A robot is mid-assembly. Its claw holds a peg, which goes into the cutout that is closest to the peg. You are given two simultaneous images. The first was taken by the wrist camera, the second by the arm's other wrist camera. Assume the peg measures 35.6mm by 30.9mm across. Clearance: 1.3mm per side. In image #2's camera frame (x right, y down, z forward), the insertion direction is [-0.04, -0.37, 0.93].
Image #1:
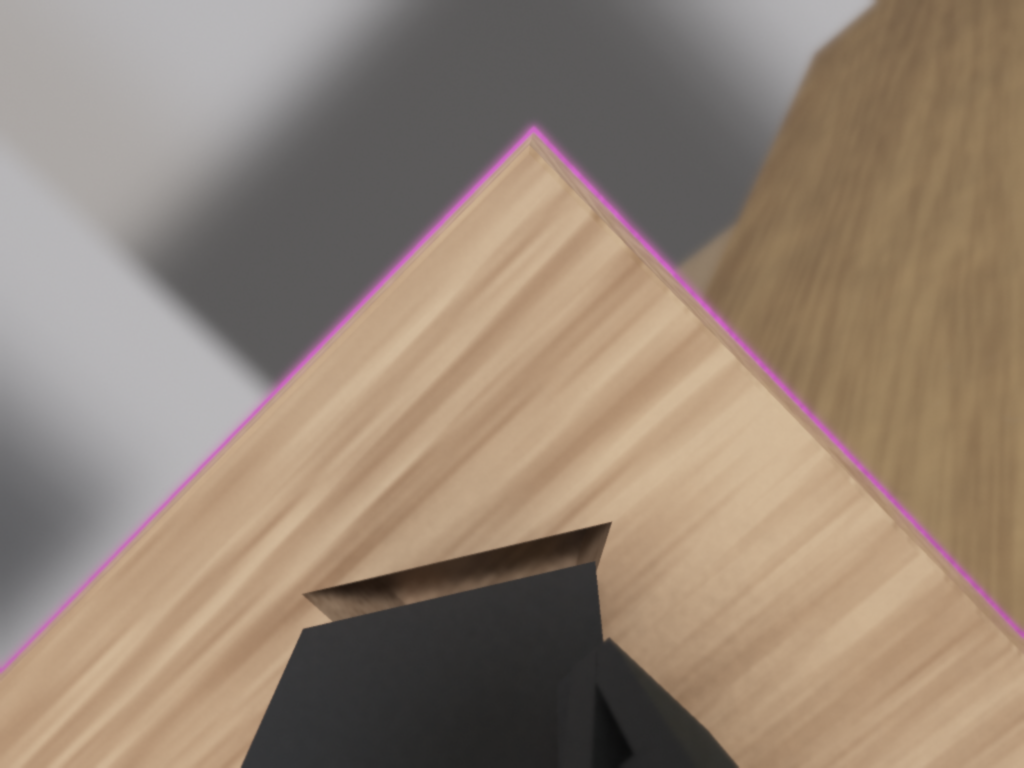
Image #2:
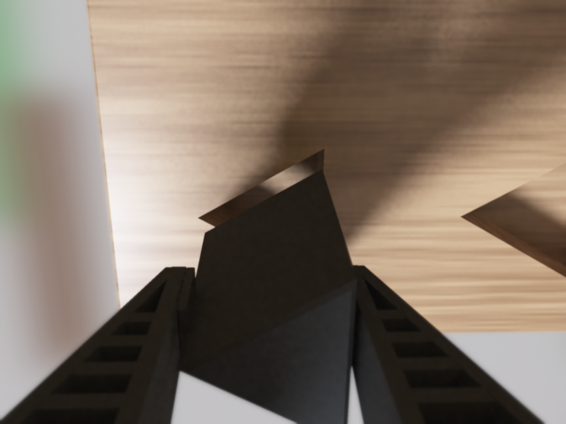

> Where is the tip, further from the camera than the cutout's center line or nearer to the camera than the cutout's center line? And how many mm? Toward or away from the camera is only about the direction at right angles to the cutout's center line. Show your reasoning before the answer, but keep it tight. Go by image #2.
Image #2: tip at [281, 230], cutout at [280, 217]
Image #1: tip at [471, 667], cutout at [479, 640]
Let g be the gap along the axis, d the offset away from image #2's camera, and s the offset to the right in image #2
s ≈ 0.0 mm
In image #2 it looks 3.6 mm out along the axis: 0.38 g + 0.92 d = 3.6
In image #1 it looks 3.3 mm out along the axis: 0.48 g - 0.48 d + 0.74 s = 3.3
Solving: g = 7.6 mm, d = 0.8 mm
Final answer: further, 0.8 mm
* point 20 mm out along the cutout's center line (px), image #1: [468, 729]
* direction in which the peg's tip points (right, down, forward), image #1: [0.03, -0.26, 0.96]
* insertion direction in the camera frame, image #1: [0.03, -0.26, 0.96]
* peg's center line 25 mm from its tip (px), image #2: [285, 274]
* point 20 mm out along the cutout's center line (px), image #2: [283, 248]
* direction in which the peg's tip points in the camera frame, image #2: [-0.04, -0.37, 0.93]
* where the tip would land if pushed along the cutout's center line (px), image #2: [280, 219]
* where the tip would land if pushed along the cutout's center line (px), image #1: [475, 636]
